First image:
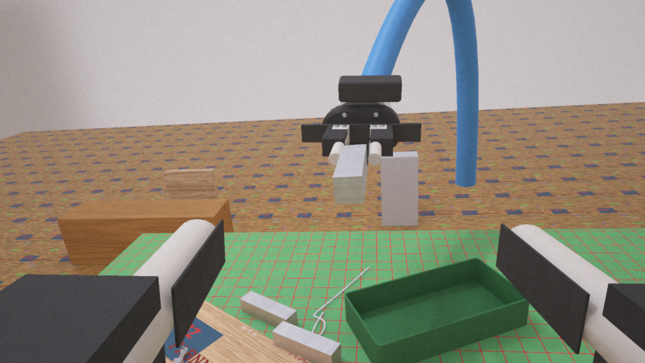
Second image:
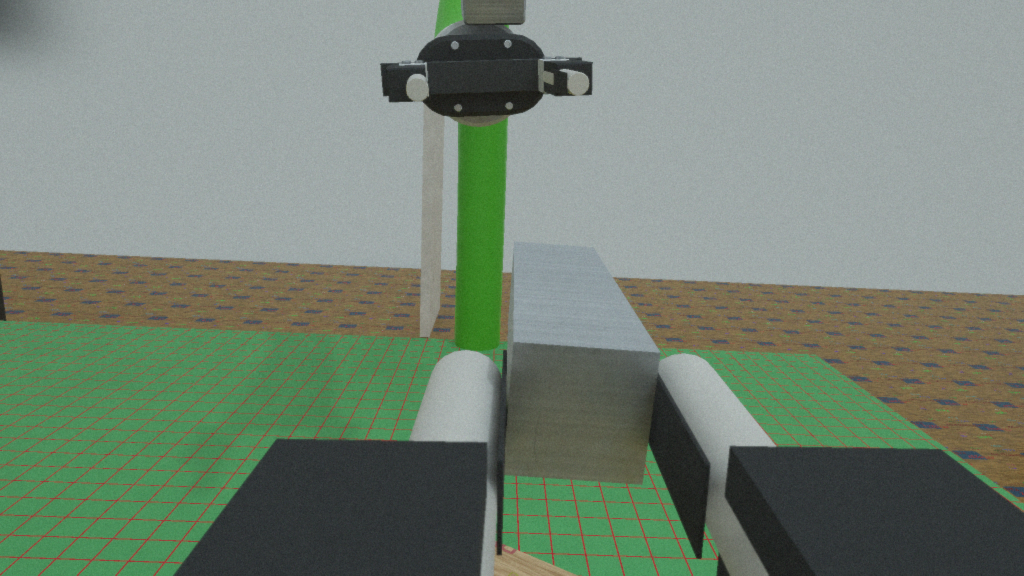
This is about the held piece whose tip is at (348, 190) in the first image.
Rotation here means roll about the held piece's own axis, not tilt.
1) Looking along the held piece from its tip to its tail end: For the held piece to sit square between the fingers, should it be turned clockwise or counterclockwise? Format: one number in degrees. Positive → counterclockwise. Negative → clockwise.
-4
